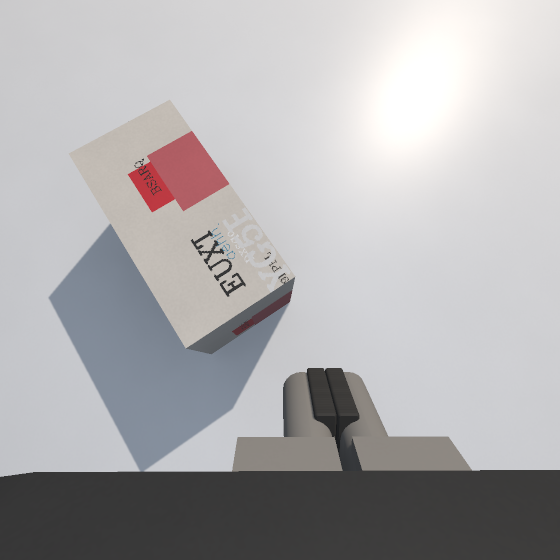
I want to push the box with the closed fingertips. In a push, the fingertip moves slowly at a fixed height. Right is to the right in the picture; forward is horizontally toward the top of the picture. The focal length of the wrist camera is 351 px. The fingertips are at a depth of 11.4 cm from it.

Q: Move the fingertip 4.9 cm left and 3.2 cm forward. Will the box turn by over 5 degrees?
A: Yes

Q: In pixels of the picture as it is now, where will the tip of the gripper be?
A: (179, 298)

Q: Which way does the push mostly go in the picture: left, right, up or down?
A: left

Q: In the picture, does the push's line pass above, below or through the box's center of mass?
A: Below it
